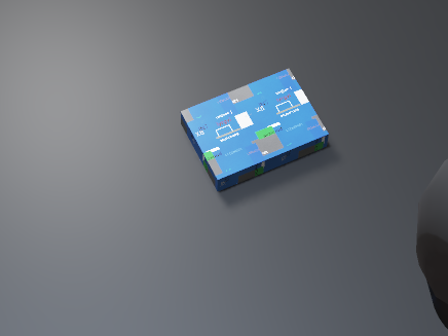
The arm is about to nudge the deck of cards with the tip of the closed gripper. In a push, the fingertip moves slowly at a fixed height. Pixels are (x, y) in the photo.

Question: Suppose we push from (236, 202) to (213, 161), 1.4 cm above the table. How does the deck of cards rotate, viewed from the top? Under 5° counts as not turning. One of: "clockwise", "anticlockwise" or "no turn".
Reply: clockwise
